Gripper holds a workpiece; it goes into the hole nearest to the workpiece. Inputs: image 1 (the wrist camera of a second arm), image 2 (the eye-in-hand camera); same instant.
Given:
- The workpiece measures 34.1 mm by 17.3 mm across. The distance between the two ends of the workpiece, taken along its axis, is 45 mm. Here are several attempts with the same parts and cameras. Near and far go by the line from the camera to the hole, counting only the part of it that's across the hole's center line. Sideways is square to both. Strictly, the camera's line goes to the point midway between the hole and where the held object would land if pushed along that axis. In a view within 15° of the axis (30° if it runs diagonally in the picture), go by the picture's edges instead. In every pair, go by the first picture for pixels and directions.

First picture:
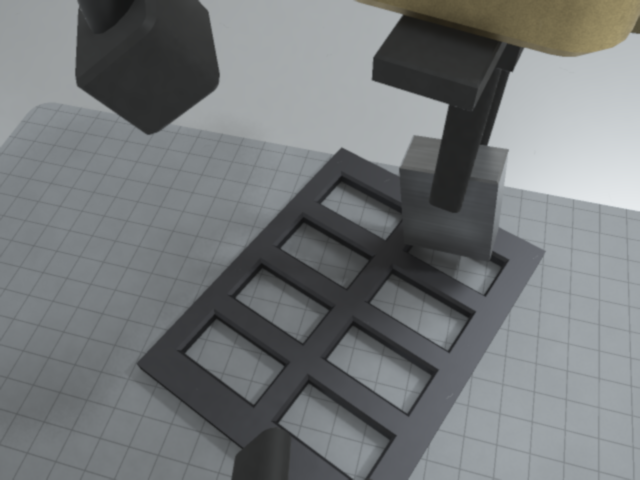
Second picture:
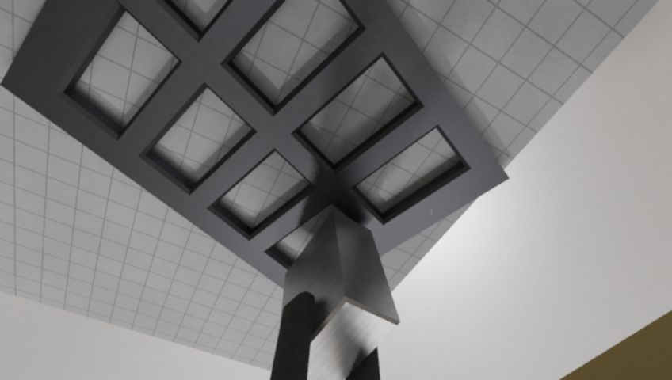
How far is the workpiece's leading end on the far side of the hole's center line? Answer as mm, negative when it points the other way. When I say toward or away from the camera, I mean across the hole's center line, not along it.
+4
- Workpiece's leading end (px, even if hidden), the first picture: (451, 237)

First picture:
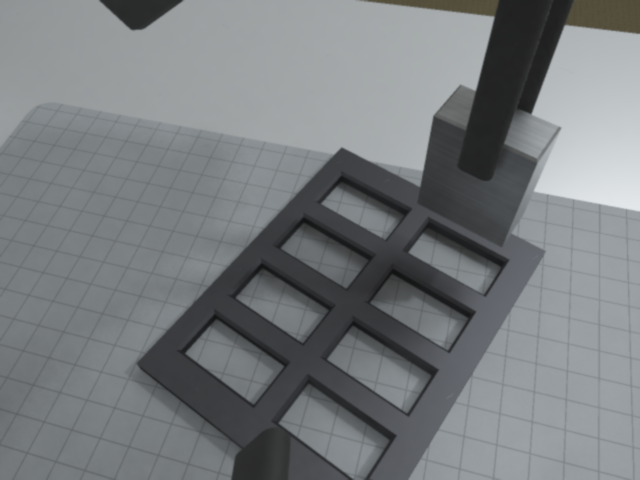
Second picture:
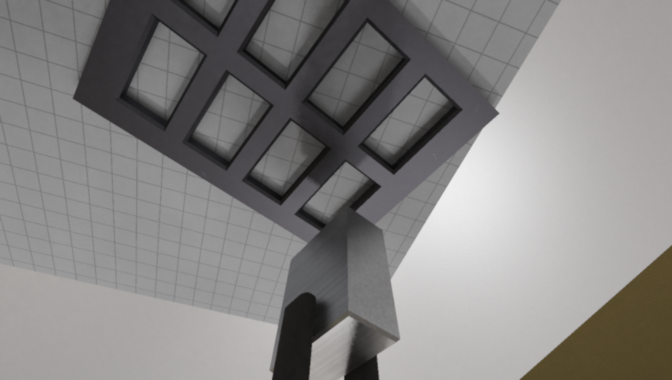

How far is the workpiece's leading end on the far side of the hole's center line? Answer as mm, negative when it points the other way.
0
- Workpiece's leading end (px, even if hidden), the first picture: (469, 210)

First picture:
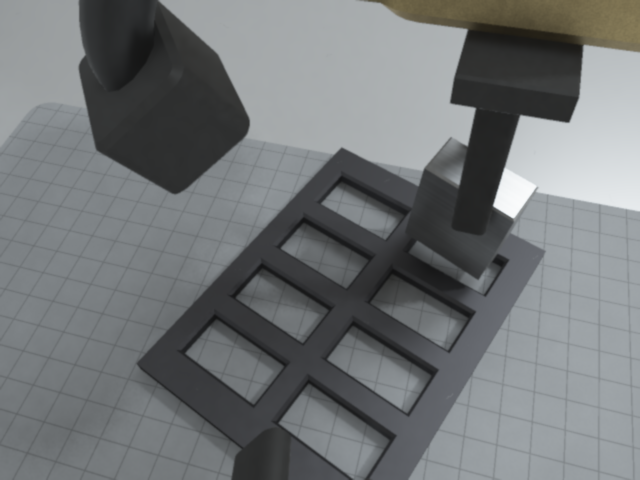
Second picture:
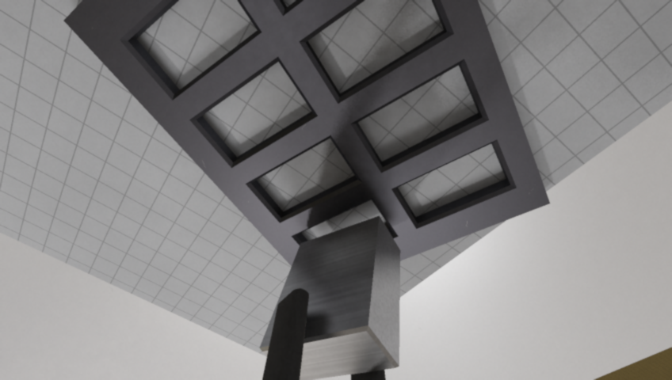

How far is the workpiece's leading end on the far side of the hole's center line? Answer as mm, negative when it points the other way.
+1
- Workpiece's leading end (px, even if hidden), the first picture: (451, 241)
